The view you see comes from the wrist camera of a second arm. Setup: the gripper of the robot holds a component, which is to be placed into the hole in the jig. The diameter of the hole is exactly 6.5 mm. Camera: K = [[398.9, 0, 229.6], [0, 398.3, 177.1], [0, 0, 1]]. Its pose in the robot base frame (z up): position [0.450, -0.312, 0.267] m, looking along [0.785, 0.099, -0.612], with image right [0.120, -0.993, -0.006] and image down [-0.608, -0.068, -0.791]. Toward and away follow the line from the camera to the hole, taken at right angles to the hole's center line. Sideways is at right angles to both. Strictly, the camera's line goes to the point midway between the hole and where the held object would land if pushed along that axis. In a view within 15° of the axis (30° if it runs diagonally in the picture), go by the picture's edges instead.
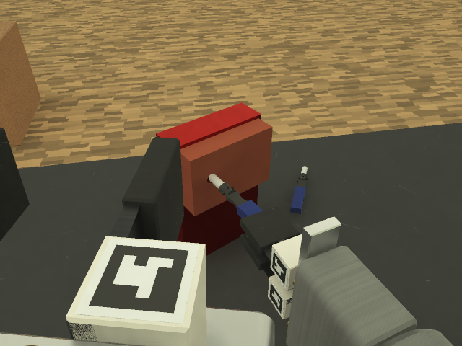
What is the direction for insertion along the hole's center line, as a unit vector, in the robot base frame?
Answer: [0.72, 0.69, 0.00]
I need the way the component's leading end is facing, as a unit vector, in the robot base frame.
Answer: [0.75, 0.66, -0.01]
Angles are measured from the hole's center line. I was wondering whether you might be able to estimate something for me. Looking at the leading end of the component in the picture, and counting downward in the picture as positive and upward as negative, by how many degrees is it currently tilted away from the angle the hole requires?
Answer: -1.9°
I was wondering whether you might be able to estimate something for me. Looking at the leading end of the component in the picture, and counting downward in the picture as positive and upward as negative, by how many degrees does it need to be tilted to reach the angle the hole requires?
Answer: +1.9°
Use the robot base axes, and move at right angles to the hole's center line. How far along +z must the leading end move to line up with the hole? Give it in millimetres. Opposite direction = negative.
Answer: -1.9
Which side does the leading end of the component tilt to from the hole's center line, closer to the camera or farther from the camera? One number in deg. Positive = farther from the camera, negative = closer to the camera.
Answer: 1.8
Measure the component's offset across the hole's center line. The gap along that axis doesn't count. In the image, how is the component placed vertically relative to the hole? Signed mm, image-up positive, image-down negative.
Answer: +1.4 mm
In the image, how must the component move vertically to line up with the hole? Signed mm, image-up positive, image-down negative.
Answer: -1.4 mm
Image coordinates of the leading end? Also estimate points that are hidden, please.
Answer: (211, 176)
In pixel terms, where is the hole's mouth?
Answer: (211, 179)
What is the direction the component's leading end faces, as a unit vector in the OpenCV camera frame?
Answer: [-0.57, -0.50, 0.66]
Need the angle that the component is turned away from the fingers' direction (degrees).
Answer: 9.2
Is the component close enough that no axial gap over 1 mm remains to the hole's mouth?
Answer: Yes
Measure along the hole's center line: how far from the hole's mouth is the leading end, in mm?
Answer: 0.3 mm
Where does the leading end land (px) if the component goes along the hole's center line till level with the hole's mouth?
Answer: (211, 176)
